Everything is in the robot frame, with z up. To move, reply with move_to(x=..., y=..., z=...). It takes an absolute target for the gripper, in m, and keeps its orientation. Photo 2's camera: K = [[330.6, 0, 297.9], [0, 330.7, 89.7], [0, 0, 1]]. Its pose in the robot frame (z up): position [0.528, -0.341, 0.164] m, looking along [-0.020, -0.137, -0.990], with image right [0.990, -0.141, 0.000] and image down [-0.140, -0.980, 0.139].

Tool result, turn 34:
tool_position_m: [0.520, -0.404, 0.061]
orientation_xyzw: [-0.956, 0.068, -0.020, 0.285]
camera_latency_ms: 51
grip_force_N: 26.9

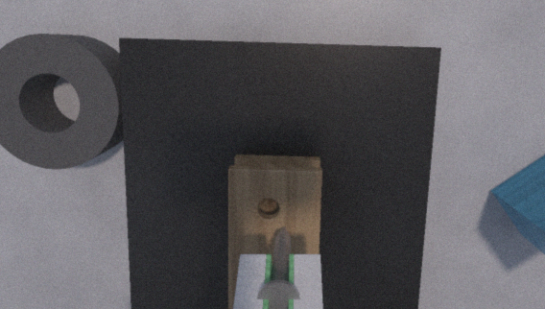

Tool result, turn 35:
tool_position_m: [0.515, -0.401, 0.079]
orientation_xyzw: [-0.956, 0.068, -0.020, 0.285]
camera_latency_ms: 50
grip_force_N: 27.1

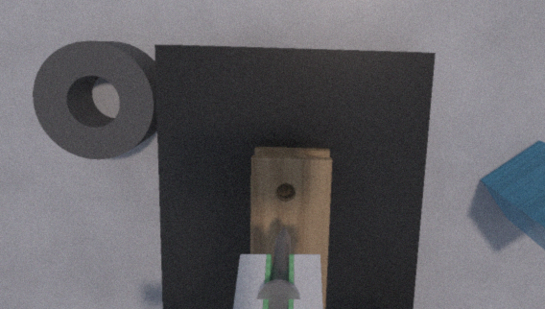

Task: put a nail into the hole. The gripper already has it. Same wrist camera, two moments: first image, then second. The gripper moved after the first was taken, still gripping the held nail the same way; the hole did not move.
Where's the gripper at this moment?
[0.515, -0.401, 0.079]

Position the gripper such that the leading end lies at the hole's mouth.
move_to(x=0.515, y=-0.397, z=0.061)

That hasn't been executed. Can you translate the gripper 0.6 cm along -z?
move_to(x=0.515, y=-0.401, z=0.073)
